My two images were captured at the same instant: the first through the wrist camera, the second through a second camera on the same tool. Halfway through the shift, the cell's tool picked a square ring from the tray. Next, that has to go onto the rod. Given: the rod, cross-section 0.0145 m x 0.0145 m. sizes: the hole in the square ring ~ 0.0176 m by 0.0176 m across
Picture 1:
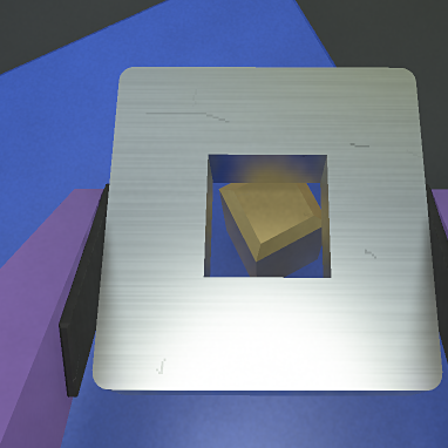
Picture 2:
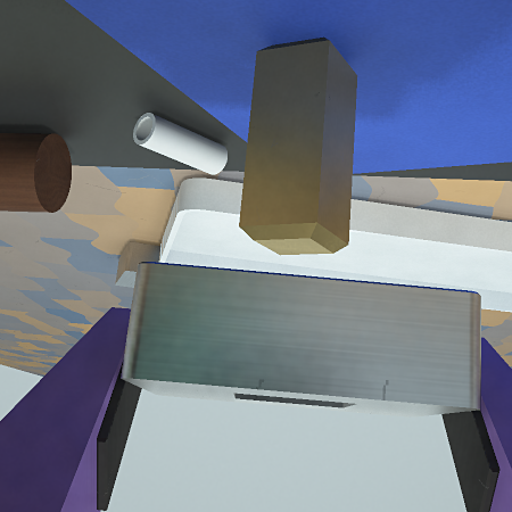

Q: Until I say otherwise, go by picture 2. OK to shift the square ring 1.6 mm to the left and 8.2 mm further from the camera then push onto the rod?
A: Not yet. Turn the square ring 27.8 degrees anticlockwise, as seen from its back end. Then make that move, and guide it straight on.
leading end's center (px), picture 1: [266, 237]
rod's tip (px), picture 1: [273, 203]
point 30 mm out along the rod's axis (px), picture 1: [275, 149]
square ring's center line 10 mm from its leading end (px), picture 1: [267, 222]
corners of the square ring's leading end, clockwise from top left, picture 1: [133, 101], [400, 103], [423, 396], [109, 395]
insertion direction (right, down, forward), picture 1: [0.00, 0.45, 0.89]
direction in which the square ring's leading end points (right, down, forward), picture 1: [0.00, 0.46, 0.89]
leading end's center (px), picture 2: [299, 303]
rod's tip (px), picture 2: [294, 247]
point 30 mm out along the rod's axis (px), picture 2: [280, 429]
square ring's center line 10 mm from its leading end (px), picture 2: [294, 368]
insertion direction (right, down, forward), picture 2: [0.08, -0.94, 0.34]
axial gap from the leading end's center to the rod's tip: 11.1 mm
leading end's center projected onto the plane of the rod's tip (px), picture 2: [304, 235]
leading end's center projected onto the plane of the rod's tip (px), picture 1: [266, 251]
